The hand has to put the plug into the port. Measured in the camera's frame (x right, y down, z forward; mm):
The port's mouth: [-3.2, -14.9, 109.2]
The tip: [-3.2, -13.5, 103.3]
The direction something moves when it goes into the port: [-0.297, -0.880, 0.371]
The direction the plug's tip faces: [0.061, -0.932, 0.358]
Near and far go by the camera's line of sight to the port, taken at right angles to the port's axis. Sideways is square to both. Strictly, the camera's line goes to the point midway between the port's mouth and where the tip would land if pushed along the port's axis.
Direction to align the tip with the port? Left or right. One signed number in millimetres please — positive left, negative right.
-0.3
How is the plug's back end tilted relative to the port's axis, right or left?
left
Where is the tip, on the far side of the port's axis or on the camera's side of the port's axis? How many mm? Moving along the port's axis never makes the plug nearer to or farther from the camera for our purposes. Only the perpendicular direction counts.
camera's side, 4.9 mm
